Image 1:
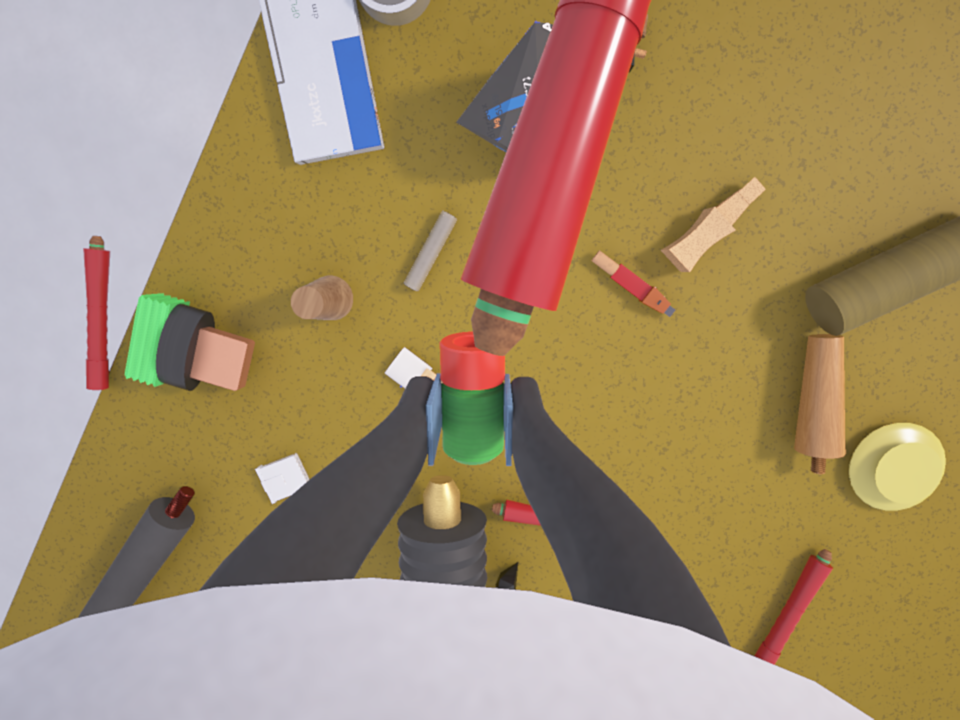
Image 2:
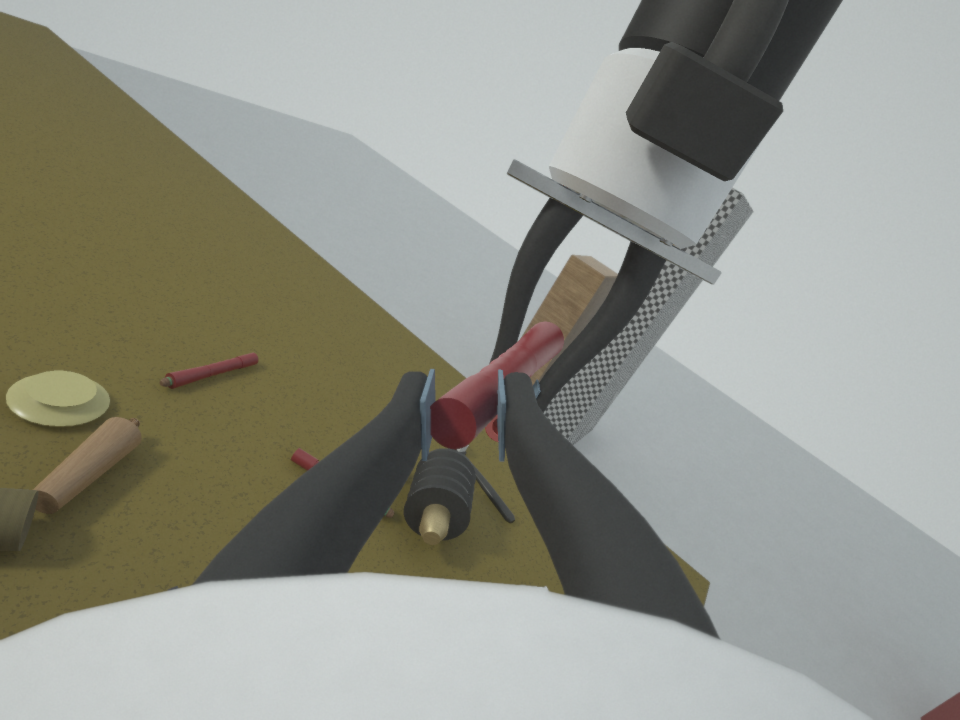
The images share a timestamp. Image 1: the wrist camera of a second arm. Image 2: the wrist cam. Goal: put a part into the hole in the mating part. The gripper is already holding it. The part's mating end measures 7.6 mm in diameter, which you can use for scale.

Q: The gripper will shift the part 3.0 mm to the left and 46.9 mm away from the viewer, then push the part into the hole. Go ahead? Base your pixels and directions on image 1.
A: No. Swing the part's tail end 18.1° to the left and 8.6° toward the viewer, pivoting on its tip. Then make that move, and push it straight in.
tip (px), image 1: [489, 350]
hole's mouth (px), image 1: [472, 340]
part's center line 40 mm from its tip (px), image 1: [590, 48]
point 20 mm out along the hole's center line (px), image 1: [471, 253]
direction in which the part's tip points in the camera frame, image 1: [-0.31, 0.93, 0.19]
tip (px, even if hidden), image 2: [550, 335]
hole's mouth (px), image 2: [502, 426]
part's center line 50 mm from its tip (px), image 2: [512, 369]
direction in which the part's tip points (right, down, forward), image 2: [0.35, -0.24, 0.91]
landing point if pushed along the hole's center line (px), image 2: [546, 327]
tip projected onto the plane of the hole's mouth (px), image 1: [489, 440]
